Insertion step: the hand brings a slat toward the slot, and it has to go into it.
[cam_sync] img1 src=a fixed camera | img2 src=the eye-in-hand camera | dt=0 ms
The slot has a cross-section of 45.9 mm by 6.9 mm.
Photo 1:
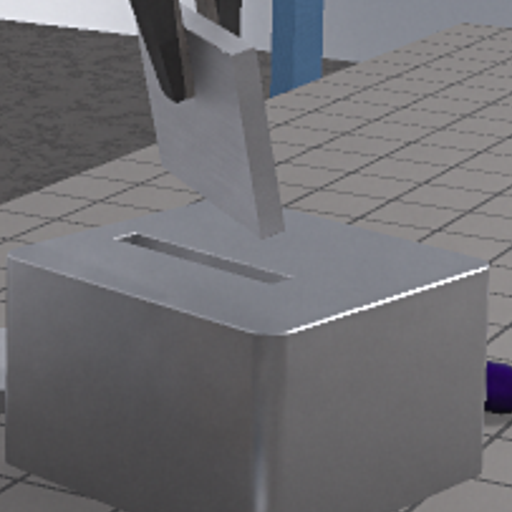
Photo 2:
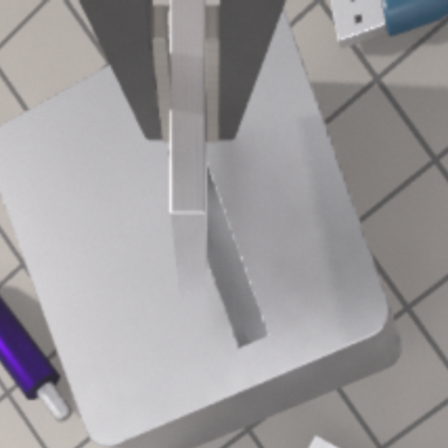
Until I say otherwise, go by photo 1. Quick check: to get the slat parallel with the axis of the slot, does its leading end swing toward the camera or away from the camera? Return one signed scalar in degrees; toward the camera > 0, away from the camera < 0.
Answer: 13
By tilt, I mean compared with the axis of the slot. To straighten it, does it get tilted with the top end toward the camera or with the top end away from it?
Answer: Top away
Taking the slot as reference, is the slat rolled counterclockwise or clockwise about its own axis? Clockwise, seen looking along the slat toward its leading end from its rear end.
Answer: Clockwise
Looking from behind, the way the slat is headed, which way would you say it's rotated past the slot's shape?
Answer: Clockwise.
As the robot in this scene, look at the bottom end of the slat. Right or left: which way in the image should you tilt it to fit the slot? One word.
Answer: left
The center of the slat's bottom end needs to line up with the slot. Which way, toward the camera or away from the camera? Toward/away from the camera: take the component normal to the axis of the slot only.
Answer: Away
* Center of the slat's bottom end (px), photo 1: [221, 197]
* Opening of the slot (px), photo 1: [201, 257]
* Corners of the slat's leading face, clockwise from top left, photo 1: [161, 167], [184, 158], [285, 231], [261, 240]
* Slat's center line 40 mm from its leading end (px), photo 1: [191, 24]
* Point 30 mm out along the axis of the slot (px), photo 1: [204, 118]
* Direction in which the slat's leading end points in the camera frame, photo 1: [0.16, 0.93, 0.33]
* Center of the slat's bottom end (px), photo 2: [193, 193]
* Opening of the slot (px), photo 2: [217, 242]
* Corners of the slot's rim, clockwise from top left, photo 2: [168, 150], [196, 135], [267, 334], [238, 347]
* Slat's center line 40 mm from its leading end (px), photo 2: [188, 78]
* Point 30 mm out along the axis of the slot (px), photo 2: [178, 197]
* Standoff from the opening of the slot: 1.4 cm
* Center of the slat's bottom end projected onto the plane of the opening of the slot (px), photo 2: [211, 214]
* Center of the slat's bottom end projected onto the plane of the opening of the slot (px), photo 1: [219, 263]
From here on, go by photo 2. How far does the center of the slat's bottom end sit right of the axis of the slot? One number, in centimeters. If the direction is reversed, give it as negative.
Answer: -0.1
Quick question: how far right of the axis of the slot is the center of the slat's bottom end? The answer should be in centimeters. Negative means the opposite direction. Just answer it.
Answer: -0.1
